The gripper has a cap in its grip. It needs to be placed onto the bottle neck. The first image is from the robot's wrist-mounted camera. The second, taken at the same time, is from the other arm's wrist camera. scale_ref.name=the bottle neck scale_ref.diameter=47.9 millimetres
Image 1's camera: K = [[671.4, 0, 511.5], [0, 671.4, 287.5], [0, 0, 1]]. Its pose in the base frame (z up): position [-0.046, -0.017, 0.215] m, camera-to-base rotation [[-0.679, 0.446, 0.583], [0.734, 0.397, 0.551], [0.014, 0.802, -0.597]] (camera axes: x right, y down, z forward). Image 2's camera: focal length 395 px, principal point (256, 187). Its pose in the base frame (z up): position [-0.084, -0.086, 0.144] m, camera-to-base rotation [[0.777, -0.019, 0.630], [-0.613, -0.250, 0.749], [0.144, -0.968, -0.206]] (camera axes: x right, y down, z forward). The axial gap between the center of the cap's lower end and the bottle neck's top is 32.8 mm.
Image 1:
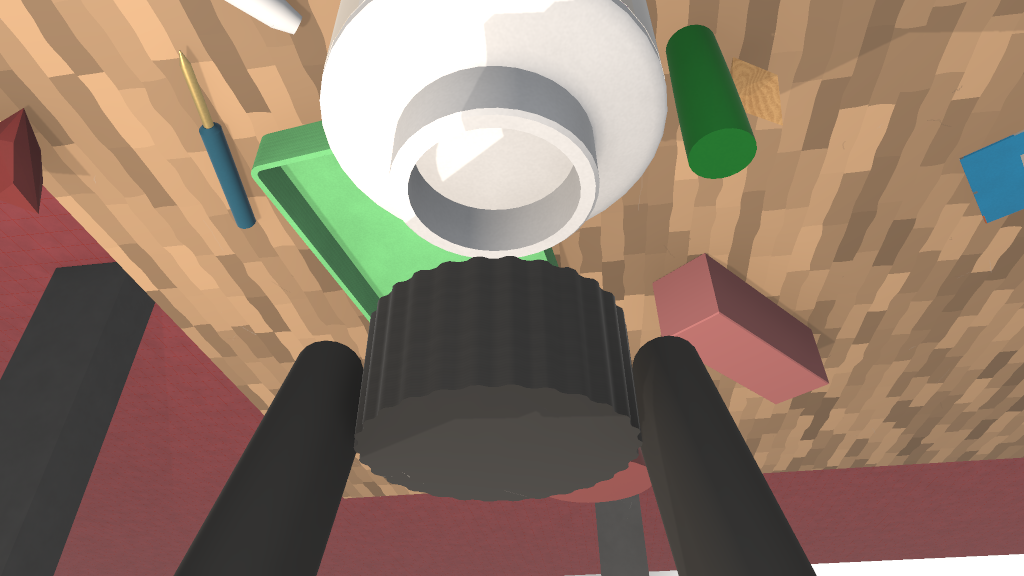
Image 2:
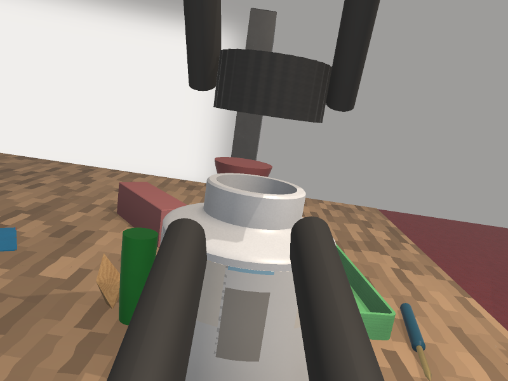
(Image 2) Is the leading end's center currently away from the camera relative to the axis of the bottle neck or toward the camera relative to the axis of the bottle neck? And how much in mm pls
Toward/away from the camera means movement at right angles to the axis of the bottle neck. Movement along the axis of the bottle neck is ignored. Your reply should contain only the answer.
away, 8.1 mm
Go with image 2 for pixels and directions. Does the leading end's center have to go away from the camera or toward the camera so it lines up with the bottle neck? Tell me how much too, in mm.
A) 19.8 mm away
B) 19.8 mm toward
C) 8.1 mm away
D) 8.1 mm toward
D
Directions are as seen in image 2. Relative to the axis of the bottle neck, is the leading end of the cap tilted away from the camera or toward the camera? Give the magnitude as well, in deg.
0°
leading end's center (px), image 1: (498, 336)
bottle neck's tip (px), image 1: (494, 195)
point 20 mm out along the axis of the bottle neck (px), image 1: (494, 264)
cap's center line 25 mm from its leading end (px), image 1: (498, 449)
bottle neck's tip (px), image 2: (256, 183)
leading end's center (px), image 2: (267, 114)
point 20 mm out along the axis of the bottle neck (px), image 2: (263, 142)
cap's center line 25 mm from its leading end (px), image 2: (275, 61)
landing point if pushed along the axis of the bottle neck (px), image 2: (258, 180)
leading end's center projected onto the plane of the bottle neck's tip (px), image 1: (498, 219)
